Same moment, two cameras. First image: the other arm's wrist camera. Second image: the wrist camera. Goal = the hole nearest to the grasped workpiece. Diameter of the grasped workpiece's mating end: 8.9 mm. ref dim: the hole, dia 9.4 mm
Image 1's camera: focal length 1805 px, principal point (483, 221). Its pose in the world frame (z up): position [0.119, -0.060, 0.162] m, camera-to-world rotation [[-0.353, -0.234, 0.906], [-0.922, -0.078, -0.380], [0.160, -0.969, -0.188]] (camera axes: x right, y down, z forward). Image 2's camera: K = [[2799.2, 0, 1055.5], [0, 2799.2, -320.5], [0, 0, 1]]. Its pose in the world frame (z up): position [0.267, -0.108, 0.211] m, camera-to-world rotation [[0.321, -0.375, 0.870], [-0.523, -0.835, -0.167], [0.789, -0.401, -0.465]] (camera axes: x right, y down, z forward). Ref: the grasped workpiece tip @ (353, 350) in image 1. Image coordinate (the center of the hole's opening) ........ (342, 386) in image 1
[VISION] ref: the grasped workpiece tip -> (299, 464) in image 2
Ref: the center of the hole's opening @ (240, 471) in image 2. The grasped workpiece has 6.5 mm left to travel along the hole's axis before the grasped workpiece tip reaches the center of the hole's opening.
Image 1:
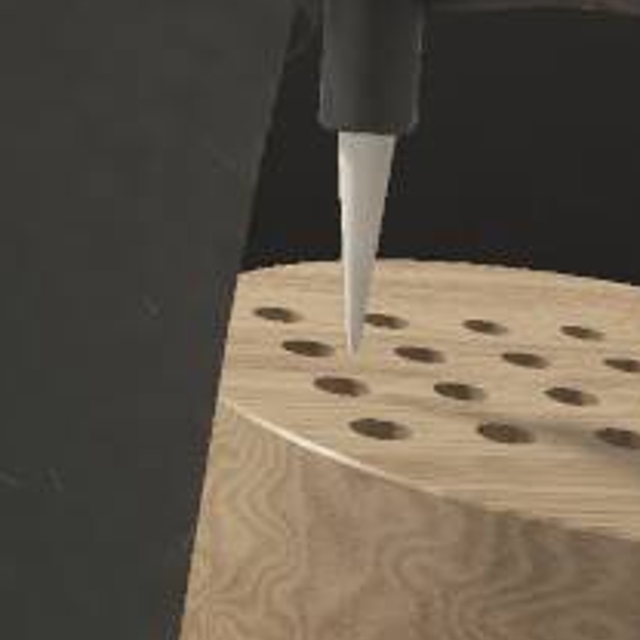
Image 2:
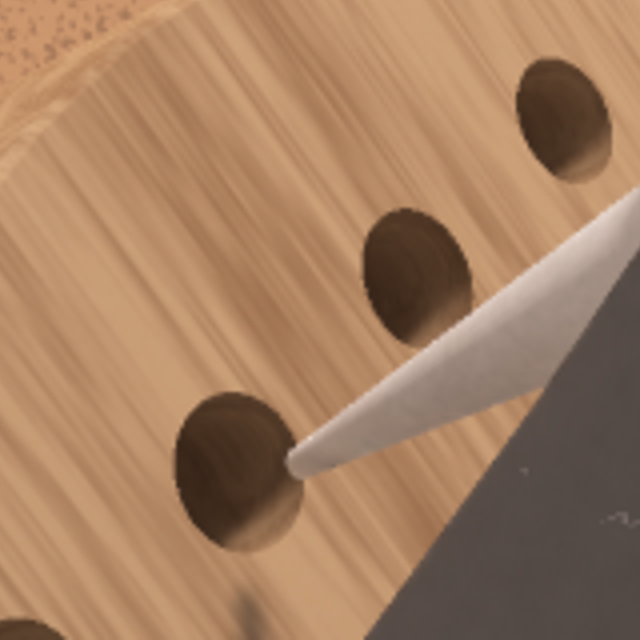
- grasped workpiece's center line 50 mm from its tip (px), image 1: (373, 26)
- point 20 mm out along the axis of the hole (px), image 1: (361, 262)
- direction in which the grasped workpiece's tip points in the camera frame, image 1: [-0.07, 0.99, 0.15]
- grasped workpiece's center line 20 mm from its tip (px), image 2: (545, 326)
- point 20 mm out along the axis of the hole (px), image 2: (479, 373)
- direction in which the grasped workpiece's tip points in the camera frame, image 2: [-0.77, 0.48, 0.42]
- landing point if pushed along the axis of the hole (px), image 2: (224, 494)
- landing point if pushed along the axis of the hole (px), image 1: (347, 390)
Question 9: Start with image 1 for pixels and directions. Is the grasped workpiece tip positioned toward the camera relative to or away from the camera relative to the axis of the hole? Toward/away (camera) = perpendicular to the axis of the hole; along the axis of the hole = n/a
toward
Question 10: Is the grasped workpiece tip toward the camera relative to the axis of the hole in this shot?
yes
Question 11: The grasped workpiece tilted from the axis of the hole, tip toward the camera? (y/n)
yes
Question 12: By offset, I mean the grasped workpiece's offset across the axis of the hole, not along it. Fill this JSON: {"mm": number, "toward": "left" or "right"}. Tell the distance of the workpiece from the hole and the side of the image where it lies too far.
{"mm": 0.8, "toward": "right"}
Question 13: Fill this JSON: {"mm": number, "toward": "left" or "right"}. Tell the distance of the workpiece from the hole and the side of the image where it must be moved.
{"mm": 0.8, "toward": "left"}
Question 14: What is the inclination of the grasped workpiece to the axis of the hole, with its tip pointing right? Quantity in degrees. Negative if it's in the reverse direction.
5
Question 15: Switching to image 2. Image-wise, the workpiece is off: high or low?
Low
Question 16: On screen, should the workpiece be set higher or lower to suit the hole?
higher
